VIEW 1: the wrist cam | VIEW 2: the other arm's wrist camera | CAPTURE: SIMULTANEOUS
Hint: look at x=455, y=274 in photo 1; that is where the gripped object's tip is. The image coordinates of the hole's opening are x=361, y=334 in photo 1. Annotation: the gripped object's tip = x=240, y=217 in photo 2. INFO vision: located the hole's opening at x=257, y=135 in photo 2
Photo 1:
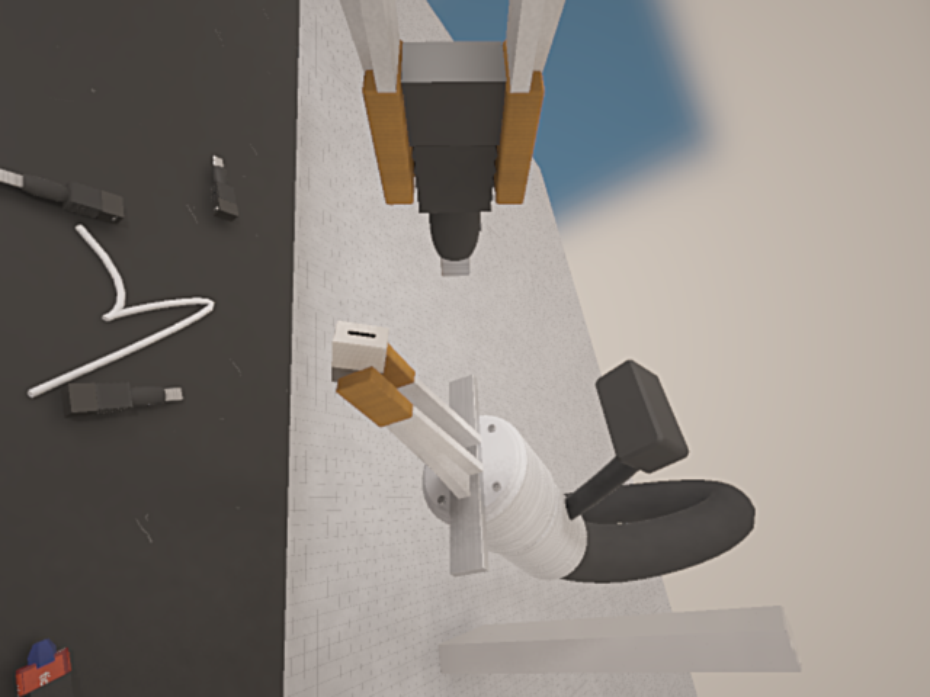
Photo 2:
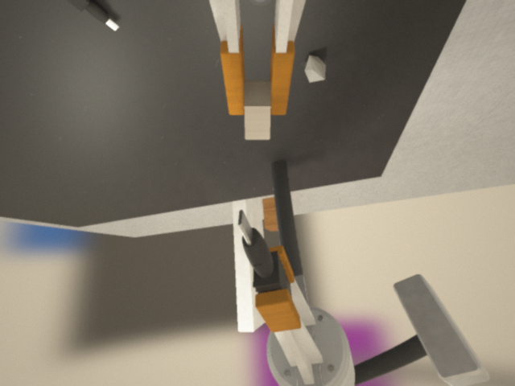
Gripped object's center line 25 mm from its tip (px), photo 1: x=454, y=225
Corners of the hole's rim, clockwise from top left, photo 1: x=348, y=330, x=375, y=334, x=375, y=338, x=347, y=334
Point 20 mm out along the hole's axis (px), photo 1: x=365, y=293
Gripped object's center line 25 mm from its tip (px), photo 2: x=258, y=252
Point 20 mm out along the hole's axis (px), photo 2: x=257, y=174
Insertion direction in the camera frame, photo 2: [0.00, -0.91, -0.42]
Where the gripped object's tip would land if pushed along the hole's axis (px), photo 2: x=238, y=150
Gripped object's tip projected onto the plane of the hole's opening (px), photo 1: x=439, y=331

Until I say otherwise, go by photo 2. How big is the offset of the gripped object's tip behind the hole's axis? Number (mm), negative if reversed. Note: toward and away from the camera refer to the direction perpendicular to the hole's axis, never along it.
-28.9

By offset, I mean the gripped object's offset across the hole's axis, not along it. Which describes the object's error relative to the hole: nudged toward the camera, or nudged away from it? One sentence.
It's nudged toward the camera.

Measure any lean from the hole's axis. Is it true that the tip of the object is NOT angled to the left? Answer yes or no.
no

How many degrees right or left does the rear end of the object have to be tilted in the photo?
18° left.

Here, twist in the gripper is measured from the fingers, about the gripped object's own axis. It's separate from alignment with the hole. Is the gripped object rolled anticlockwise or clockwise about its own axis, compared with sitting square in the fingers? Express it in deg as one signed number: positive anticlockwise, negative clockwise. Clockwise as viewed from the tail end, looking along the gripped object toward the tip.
1

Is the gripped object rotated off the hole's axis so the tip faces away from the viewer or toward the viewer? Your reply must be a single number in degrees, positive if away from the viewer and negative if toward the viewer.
-12

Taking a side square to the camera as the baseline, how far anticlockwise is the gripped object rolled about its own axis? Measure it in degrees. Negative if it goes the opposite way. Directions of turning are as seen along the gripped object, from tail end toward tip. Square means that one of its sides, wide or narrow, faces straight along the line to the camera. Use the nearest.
21
